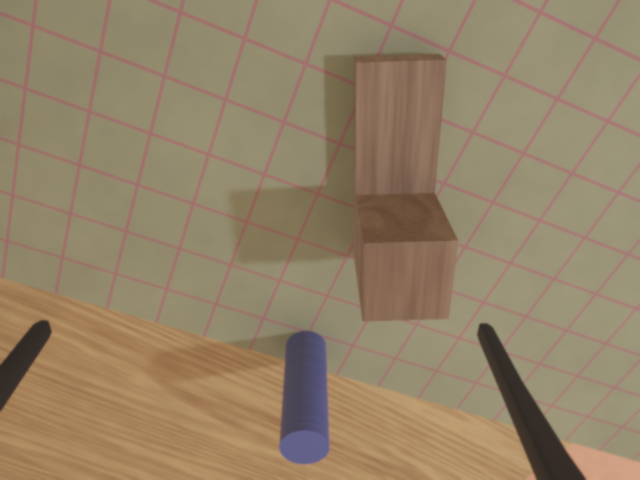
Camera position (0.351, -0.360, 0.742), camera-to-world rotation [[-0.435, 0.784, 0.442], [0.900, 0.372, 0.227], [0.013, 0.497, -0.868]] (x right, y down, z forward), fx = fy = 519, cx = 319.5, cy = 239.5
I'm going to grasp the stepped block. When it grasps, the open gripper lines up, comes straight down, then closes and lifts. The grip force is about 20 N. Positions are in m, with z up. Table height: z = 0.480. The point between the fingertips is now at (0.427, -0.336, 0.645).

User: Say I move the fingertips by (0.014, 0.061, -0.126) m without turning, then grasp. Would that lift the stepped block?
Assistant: Yes

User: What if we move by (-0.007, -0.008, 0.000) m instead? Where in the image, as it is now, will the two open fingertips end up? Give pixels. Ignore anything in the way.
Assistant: (18, 293) and (463, 296)

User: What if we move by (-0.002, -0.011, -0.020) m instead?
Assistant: (43, 259) and (427, 262)

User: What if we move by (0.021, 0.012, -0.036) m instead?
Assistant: (125, 315) and (441, 317)

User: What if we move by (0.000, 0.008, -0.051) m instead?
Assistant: (144, 234) and (455, 237)

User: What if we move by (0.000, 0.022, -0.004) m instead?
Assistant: (147, 346) and (546, 348)

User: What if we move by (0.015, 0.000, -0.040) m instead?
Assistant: (96, 279) and (415, 282)
